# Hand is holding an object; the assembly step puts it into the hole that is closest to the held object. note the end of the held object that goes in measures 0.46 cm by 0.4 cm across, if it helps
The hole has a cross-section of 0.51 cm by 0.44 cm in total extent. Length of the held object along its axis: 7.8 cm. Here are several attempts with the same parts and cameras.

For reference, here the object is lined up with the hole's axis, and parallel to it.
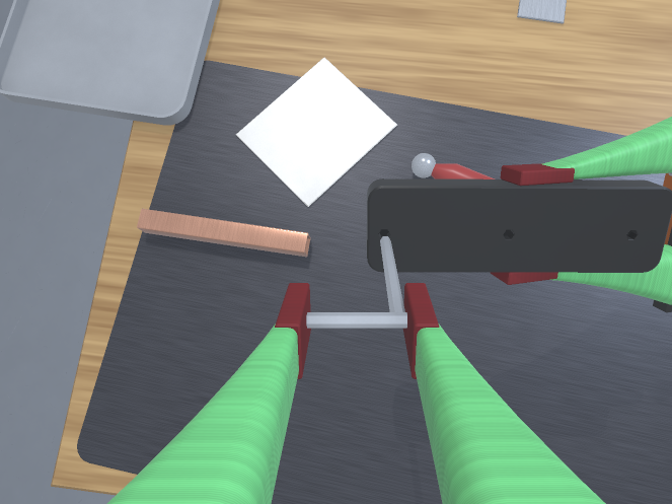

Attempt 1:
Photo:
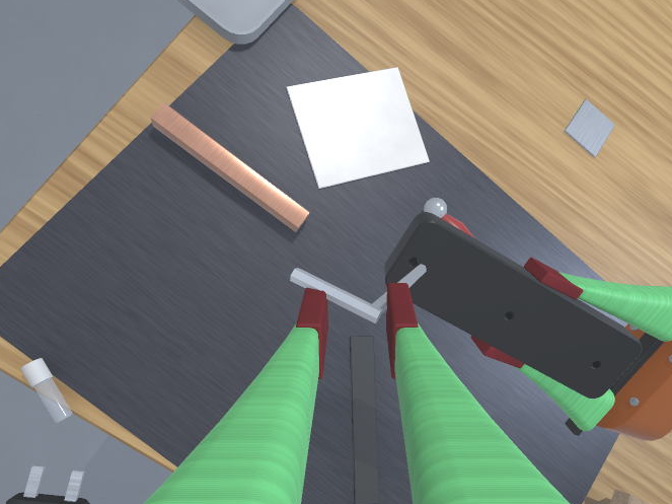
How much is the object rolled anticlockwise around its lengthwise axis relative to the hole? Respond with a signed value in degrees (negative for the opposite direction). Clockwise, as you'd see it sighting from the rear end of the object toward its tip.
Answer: 10
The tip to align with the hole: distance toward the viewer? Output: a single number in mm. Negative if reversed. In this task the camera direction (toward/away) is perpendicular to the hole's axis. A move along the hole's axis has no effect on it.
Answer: -3
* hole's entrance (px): (413, 262)
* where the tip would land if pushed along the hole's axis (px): (416, 254)
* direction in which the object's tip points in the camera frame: [0.29, -0.18, 0.94]

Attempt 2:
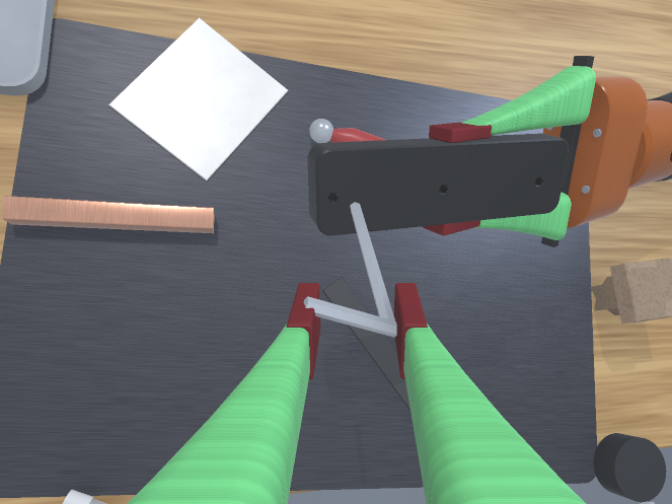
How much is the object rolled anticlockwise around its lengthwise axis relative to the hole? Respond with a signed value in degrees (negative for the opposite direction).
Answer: -22
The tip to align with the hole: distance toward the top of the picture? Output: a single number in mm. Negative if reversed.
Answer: -3
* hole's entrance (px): (333, 197)
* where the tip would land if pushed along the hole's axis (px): (338, 191)
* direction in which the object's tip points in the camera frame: [-0.15, -0.58, 0.80]
